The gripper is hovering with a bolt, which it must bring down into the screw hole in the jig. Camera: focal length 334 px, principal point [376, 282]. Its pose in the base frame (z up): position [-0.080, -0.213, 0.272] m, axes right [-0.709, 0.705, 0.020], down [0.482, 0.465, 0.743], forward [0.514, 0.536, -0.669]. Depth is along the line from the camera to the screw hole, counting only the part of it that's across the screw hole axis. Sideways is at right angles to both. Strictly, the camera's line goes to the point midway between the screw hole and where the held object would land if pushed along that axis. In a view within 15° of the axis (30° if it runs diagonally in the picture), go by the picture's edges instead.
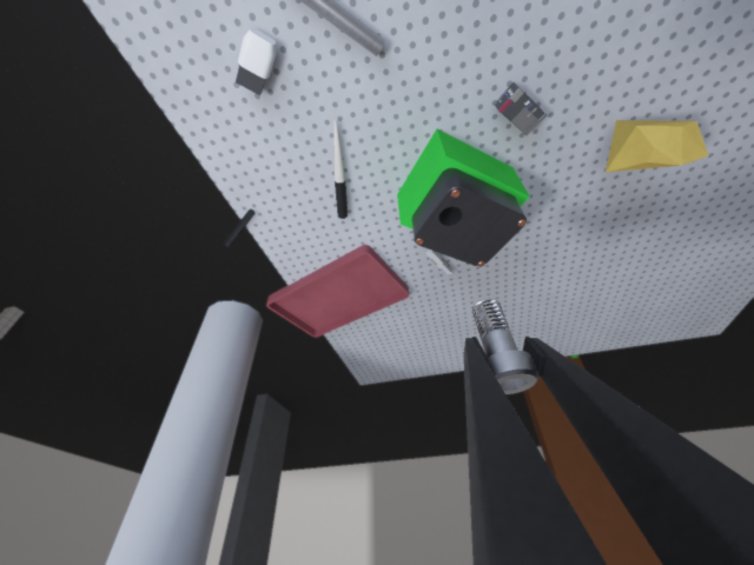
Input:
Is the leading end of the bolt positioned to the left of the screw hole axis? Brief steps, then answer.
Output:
Tip at [485, 306], screw hole at [450, 216]
Gap along the axis ≈ 87.2 mm
Pushed straight in, it lands at [457, 212]
Its miss has a component of 7.7 px to the right
Scale that way ≈ 1.41 px/mm
Offset = 7.7 / 1.41 = 5.5 mm
=> No
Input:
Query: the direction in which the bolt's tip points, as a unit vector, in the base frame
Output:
[0.02, -0.03, -1.00]
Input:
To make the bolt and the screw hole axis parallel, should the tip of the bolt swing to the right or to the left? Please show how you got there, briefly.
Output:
Tip at [485, 306]
30 mm back along its center line: [502, 354]
If it were straight, that would be at [500, 354]
The difference has a component of 2.0 px to the right
At about 2.11 px/mm, that's 2.0 / 2.11 = 0.9 mm
Its back end leans asin(0.9 / 30) = 2° that way, so its tip points to the left
=> Right
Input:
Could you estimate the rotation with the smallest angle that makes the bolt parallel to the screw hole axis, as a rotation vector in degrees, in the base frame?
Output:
[2, 1, 0]
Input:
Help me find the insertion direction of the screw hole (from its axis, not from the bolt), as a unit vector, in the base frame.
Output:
[0.00, 0.00, -1.00]
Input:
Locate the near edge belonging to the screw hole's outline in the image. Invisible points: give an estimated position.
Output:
[447, 207]
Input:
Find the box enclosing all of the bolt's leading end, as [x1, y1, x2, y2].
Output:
[472, 298, 499, 314]
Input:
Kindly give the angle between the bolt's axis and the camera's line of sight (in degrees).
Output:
56
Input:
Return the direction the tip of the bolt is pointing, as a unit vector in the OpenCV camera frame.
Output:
[-0.05, -0.74, 0.67]
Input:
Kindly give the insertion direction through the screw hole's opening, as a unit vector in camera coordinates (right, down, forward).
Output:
[-0.02, -0.74, 0.67]
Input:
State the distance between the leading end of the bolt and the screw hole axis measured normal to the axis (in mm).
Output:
5.7
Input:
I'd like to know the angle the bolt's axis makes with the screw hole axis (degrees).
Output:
2
